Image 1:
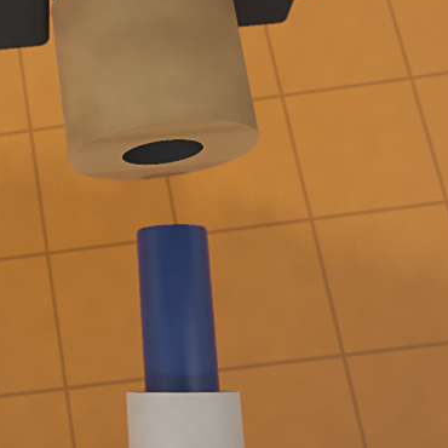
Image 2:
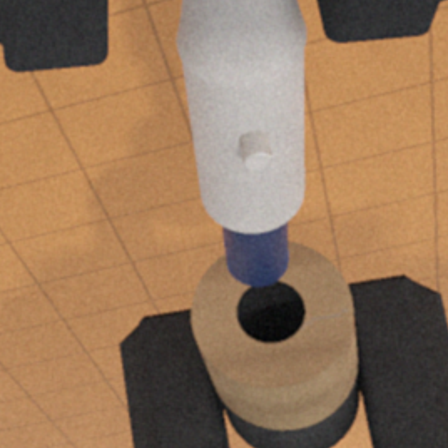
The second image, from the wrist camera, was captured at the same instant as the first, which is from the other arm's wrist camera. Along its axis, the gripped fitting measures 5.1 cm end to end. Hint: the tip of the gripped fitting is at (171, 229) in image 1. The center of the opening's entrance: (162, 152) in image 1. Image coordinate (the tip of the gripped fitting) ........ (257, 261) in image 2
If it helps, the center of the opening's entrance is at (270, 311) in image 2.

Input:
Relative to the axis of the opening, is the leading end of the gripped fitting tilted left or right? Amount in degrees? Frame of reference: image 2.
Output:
Left, 4.4°
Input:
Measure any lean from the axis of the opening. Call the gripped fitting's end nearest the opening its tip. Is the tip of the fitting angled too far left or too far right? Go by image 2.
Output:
Too far left
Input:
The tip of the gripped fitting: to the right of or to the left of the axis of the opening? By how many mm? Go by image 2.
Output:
Left, 0.1 mm
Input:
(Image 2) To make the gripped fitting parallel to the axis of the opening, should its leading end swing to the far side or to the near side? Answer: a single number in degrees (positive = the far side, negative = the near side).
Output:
4.1
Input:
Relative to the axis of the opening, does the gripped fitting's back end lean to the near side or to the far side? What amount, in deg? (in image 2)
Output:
Far side, 4.1°
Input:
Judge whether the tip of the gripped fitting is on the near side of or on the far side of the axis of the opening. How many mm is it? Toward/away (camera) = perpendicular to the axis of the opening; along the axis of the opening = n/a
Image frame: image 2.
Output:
Far side, 2.6 mm
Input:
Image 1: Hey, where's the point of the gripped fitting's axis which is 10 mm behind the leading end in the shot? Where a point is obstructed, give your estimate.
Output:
(180, 372)
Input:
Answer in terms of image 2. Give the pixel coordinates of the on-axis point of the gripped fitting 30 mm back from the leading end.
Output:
(240, 30)
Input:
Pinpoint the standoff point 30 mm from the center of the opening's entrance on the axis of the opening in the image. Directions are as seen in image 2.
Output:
(230, 140)
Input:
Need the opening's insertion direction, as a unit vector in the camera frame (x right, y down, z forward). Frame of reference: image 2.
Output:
[0.28, 0.45, 0.85]
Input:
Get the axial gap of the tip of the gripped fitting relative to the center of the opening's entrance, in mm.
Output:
5.1 mm
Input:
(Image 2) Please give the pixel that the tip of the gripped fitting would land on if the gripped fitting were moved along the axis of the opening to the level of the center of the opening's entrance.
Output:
(263, 284)
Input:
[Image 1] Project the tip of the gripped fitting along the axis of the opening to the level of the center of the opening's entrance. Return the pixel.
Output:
(161, 162)
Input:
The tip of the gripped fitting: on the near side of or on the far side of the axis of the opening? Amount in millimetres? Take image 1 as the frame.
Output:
Far side, 2.6 mm
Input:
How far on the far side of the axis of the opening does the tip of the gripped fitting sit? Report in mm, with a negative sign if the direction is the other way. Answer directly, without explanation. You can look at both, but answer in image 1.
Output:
2.6
